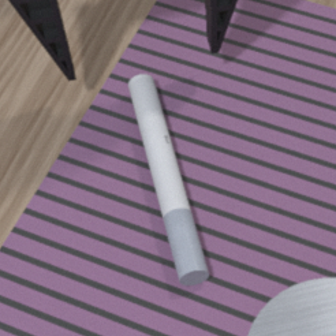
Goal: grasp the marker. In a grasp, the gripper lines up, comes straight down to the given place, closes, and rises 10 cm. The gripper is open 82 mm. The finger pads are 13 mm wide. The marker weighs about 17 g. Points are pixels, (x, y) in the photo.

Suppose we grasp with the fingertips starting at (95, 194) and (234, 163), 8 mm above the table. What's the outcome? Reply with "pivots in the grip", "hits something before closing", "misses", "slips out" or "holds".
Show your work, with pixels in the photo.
Way in: clear.
The fingers overlap it by 8 mm from their tips.
Width at the pads: 15 mm
Once gripped, the pads press on it head-on.
Weight: about 17 g
Center of mass: (165, 174), 3 mm horizontally from the middle of where it's gripped
The pads can hold that.
Answer: holds
